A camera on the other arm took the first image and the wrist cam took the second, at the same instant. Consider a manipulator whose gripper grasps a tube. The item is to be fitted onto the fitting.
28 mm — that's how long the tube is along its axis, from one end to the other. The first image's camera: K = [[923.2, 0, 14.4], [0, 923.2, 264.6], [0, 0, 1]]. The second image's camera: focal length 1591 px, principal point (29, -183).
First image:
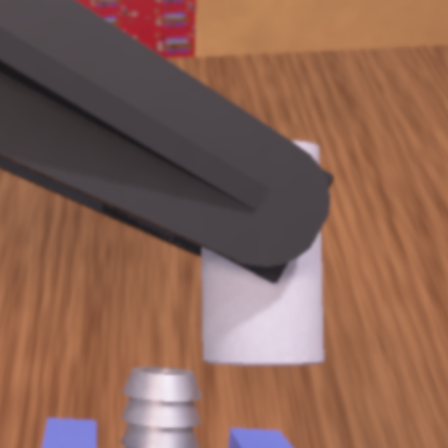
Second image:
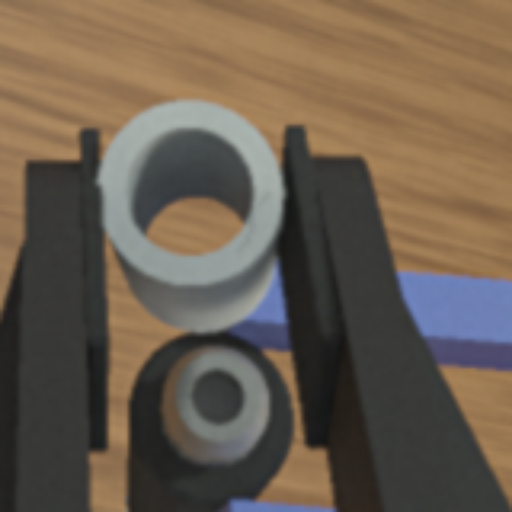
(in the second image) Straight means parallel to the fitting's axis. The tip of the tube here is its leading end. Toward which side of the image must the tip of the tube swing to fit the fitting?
Left
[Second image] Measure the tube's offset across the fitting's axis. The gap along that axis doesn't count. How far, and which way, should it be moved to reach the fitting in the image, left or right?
1.3 mm right
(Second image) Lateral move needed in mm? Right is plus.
1.3 mm
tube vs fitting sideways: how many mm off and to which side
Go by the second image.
1.3 mm, left
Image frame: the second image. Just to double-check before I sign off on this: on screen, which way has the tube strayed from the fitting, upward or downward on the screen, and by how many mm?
Upward, 13.4 mm
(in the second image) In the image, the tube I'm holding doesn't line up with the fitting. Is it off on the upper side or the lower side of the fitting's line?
upper
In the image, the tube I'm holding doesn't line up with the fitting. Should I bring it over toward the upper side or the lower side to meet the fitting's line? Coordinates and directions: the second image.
lower
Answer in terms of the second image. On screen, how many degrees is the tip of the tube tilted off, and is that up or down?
2°, up
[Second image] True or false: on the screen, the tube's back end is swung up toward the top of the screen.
False
